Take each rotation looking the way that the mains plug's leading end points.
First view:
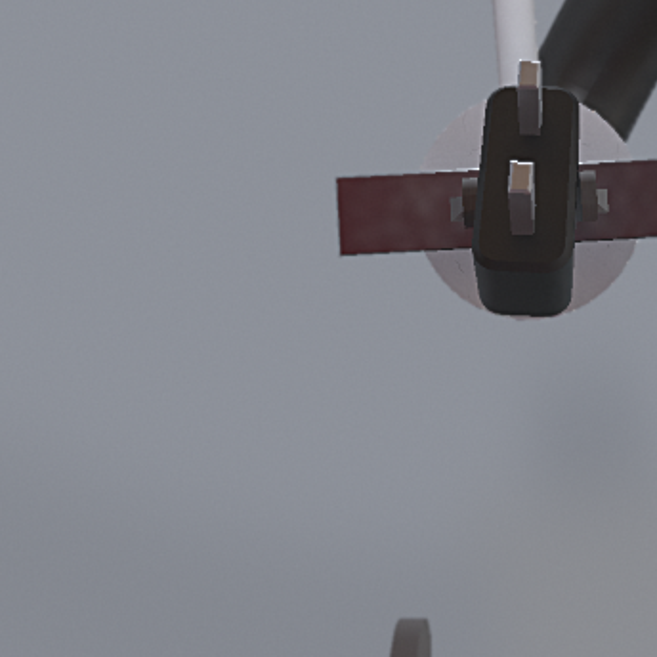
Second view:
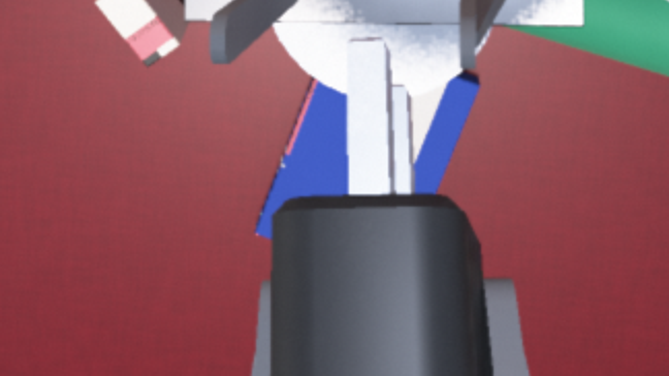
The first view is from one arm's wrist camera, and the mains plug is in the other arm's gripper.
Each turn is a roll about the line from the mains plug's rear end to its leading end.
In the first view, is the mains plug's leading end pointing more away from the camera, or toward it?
toward
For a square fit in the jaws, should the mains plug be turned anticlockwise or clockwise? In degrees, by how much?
clockwise, 7°
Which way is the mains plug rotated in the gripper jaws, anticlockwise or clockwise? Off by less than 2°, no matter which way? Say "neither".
anticlockwise
